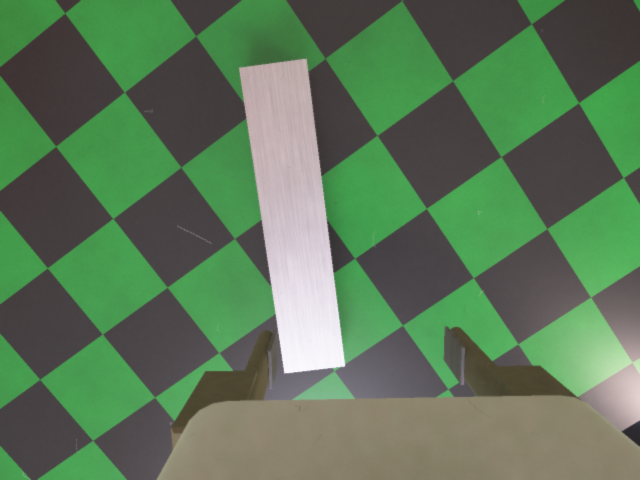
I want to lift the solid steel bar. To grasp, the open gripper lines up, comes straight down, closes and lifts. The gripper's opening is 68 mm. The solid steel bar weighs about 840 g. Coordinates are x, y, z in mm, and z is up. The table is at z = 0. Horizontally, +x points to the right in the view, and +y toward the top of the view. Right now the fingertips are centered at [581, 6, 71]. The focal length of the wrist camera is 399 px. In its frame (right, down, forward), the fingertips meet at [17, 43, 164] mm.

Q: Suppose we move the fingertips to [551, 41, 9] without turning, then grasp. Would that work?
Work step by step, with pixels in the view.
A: Open fingertips: [234, 239] and [358, 236]
Their height above the table: 9 mm
Way in: clear.
The fingers overlap it by 11 mm from their tips.
Width at the pads: 34 mm
Once gripped, the pads press on it about 5° from head-on.
Weight: about 840 g
Center of mass: [296, 223], 8 mm horizontally from the middle of where it's gripped
The pads can hold that.
Answer: Yes

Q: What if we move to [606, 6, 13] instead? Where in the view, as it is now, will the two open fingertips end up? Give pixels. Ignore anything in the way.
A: [335, 303] and [458, 301]

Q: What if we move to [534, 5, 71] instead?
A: [163, 347] and [329, 344]

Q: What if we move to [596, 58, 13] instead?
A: [316, 208] and [443, 205]

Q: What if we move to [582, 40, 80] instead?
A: [277, 268] and [458, 264]

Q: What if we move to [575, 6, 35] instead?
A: [274, 316] and [411, 314]

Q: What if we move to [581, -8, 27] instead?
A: [287, 337] and [417, 335]
